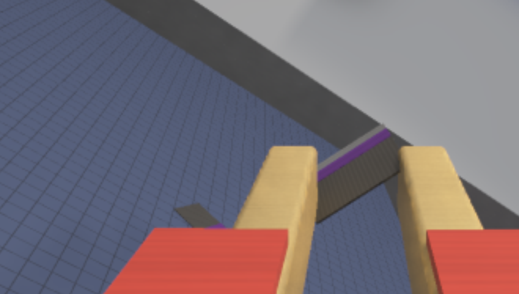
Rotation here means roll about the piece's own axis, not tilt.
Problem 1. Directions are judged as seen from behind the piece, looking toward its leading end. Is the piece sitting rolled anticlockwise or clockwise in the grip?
Anticlockwise
